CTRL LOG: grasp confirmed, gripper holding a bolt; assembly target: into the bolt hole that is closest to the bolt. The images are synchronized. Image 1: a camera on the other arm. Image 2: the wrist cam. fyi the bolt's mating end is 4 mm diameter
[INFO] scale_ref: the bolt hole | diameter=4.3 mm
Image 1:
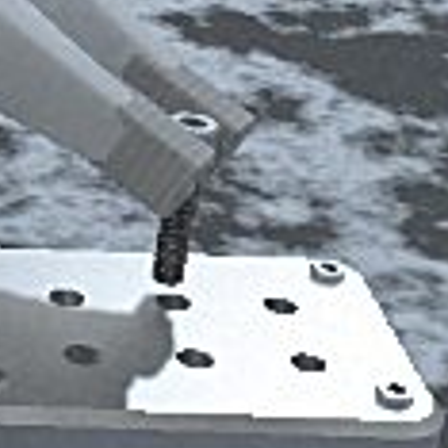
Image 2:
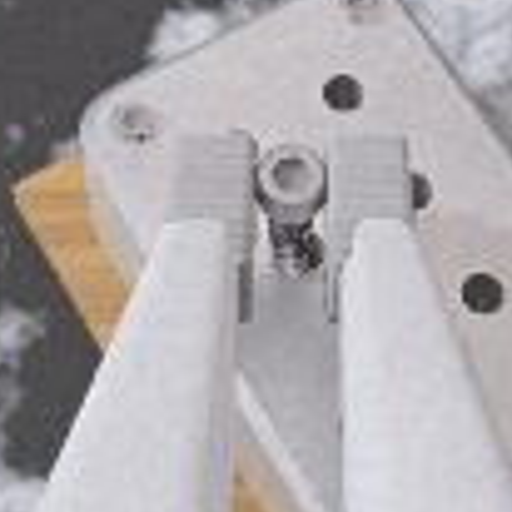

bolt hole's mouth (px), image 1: (173, 301)
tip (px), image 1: (166, 279)
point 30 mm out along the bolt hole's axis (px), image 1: (210, 67)
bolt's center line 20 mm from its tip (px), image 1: (193, 123)
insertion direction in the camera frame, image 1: [-0.04, 0.90, 0.43]
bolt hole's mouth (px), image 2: (304, 251)
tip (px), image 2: (290, 259)
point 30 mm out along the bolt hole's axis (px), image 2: (325, 116)
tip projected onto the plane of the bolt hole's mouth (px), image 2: (289, 266)
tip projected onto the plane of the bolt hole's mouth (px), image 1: (164, 292)
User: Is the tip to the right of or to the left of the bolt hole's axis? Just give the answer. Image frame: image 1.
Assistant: left
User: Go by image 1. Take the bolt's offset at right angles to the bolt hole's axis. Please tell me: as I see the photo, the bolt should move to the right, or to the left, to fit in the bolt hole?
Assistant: To the right
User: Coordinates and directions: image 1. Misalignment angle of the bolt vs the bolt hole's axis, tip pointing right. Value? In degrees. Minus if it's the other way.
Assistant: -1
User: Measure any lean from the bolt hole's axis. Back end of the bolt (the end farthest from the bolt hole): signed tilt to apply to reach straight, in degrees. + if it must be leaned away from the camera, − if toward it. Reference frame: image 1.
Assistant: -2°
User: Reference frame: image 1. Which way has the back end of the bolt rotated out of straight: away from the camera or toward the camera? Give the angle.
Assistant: Away from the camera, 2°
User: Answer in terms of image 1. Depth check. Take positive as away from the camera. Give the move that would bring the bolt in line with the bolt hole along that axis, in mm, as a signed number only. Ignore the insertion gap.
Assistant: -1.9
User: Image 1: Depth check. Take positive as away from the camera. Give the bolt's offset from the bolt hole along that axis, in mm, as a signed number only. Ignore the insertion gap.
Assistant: +1.9
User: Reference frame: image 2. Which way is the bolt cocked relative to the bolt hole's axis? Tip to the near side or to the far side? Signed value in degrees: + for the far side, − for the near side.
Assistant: 0
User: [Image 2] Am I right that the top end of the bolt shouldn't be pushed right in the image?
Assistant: No
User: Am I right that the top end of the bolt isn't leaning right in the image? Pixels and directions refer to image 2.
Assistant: Yes
